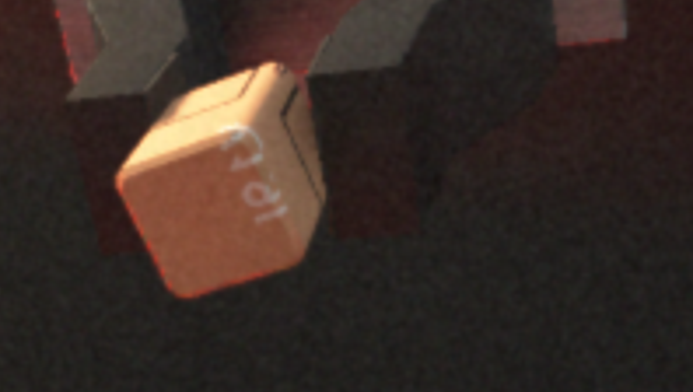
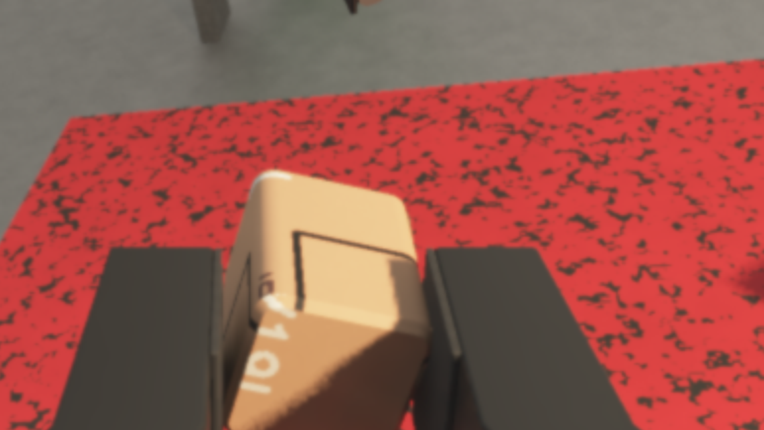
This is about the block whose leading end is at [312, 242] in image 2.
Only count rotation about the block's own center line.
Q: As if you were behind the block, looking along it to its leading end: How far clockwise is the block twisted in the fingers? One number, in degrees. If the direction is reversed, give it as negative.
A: 14

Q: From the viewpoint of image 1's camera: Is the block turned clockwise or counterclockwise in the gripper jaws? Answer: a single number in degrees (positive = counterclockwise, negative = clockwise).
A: 14
